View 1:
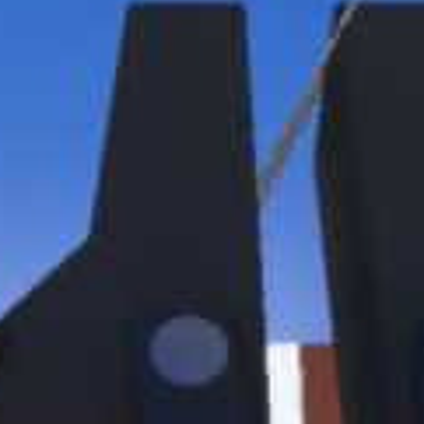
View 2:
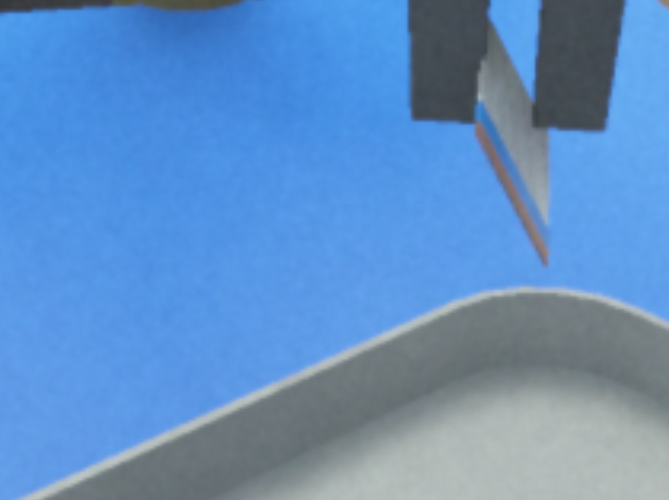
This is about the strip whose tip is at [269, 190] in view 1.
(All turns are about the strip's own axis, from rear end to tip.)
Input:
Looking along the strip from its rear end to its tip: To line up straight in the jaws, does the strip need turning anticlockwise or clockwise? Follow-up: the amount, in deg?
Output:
28.5° anticlockwise

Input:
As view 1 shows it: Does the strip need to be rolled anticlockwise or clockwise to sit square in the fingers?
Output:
Anticlockwise
